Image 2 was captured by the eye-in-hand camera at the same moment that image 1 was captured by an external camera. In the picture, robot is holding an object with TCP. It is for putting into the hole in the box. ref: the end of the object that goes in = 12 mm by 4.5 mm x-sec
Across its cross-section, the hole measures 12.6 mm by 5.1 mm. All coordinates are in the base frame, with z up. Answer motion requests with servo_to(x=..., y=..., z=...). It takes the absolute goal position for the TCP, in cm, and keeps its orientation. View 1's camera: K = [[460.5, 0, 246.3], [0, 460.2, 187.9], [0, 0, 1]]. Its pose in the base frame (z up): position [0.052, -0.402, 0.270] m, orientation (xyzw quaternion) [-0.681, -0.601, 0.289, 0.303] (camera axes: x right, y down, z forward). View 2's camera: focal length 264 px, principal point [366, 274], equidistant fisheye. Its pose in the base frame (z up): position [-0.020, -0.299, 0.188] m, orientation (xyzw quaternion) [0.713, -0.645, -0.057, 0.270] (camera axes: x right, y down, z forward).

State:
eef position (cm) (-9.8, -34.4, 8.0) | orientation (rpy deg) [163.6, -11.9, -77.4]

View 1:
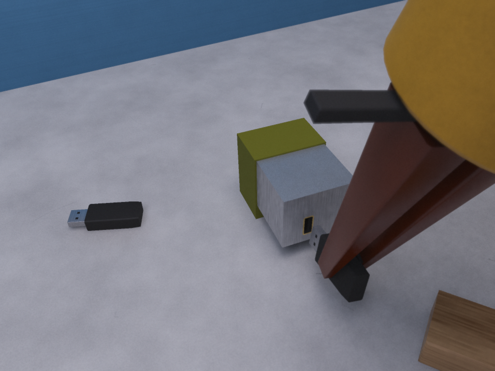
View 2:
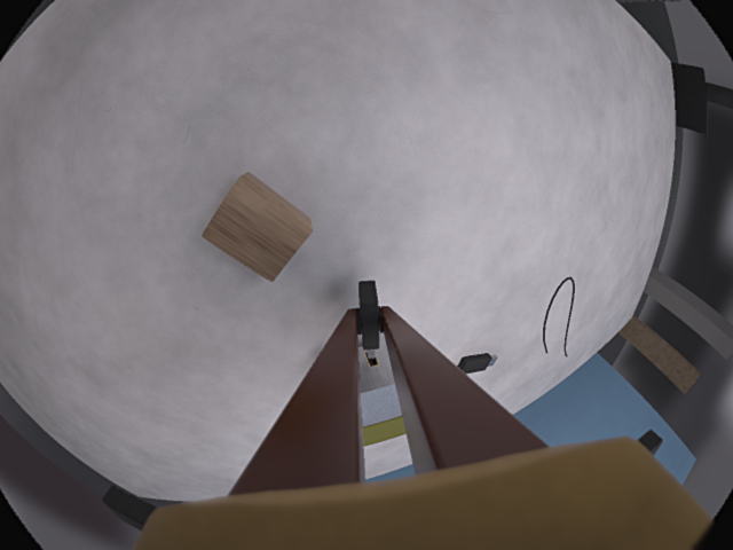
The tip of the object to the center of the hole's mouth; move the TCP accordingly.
servo_to(x=-10.5, y=-34.6, z=8.0)
